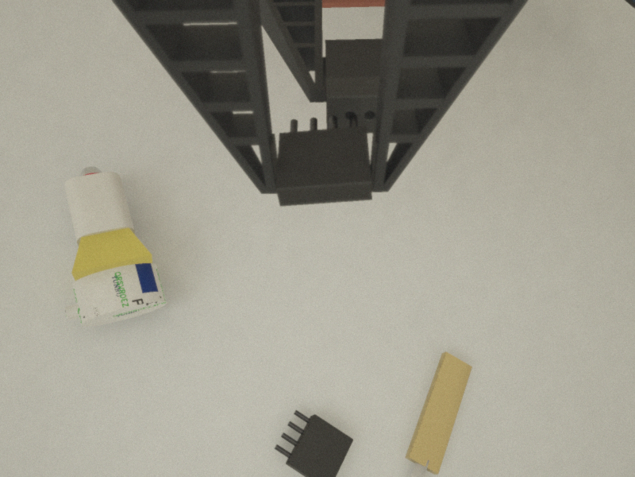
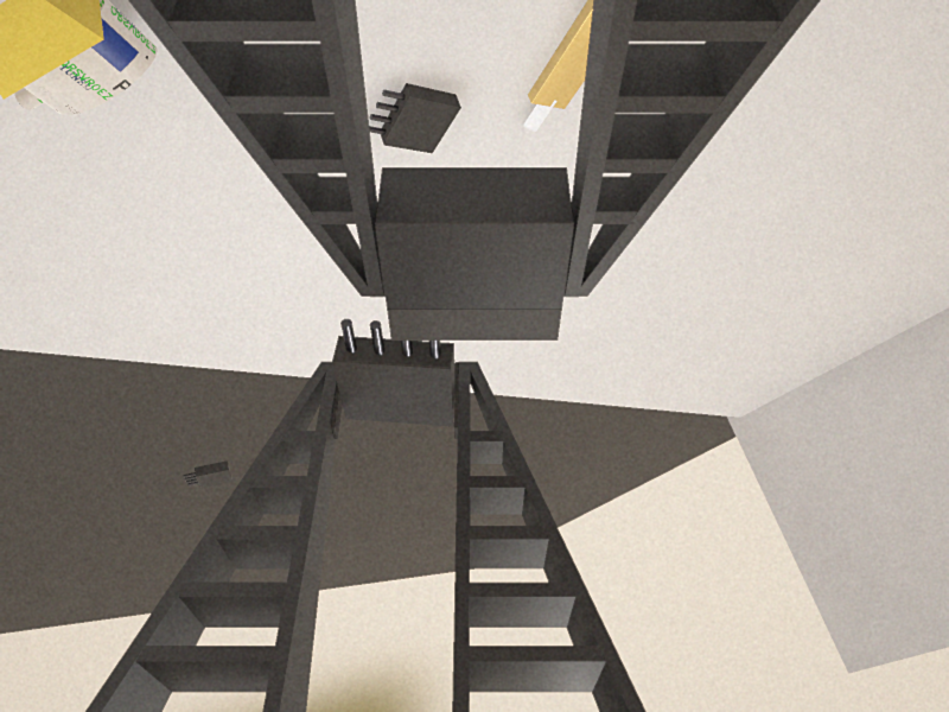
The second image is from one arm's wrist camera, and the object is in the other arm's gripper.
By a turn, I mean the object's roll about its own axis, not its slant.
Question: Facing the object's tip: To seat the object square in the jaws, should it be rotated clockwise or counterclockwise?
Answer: counterclockwise
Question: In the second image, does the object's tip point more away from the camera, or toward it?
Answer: toward
